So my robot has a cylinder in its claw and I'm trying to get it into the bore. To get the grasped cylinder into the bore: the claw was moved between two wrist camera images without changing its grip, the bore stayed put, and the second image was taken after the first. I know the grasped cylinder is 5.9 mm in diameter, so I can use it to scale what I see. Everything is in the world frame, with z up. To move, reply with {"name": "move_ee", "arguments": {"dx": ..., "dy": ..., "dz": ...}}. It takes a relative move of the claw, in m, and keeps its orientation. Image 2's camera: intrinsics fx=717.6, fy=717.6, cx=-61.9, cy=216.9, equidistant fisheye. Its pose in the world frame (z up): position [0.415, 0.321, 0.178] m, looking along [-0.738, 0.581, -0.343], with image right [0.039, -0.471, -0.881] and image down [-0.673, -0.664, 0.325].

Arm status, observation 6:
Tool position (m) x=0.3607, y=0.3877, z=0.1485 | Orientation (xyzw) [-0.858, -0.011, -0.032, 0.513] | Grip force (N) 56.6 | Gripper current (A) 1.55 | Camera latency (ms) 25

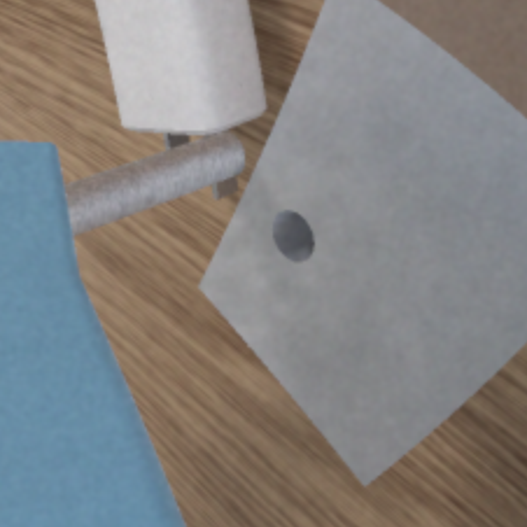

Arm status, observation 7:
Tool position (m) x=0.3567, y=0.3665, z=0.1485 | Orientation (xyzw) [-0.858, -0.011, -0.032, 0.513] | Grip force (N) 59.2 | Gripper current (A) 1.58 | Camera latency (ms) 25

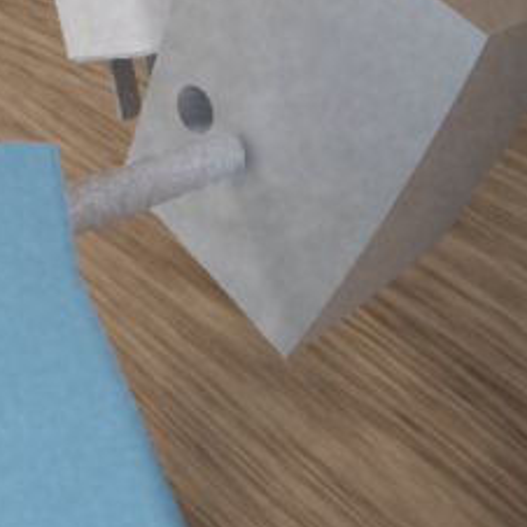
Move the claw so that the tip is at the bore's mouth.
{"name": "move_ee", "arguments": {"dx": 0.0008, "dy": 0.0080, "dz": -0.0003}}
